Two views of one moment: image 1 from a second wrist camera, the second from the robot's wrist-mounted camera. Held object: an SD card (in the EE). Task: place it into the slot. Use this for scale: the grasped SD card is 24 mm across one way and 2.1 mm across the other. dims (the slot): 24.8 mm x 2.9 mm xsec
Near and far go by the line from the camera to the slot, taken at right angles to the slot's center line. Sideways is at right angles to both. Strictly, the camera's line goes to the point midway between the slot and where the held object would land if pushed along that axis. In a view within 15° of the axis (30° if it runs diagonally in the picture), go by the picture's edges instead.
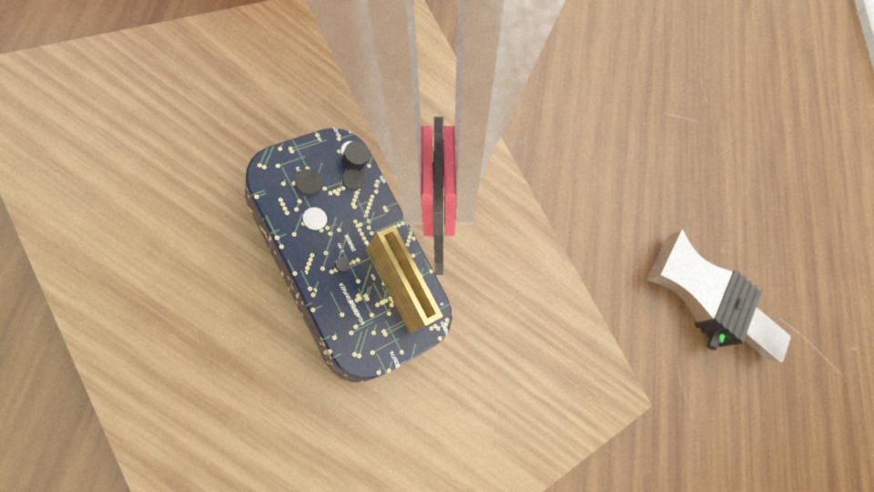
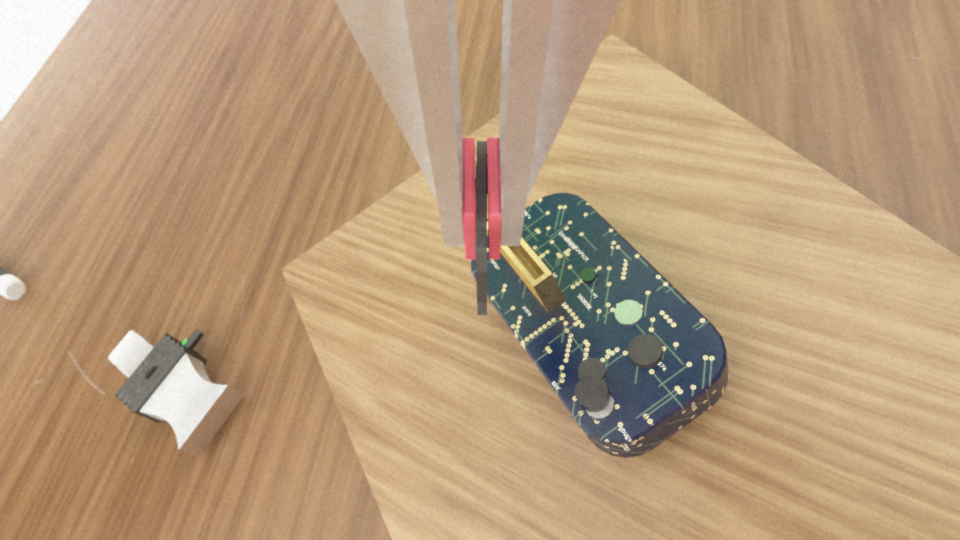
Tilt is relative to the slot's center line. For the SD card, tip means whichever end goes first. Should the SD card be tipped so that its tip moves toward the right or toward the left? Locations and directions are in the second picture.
Its tip should move toward the right.
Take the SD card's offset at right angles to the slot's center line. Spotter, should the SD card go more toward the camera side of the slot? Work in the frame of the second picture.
No
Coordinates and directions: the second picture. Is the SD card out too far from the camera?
No
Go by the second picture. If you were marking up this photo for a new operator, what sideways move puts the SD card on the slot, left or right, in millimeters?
Right, 9.3 mm
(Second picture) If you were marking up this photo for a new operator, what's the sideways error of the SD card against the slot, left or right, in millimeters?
Left, 9.3 mm
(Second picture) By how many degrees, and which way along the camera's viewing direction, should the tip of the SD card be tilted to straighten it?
15.9° toward the camera
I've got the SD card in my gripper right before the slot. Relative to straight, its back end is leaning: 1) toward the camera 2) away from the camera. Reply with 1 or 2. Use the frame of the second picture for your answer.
1
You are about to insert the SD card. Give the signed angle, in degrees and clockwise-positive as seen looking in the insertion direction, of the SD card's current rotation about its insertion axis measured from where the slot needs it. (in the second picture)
+31.5°
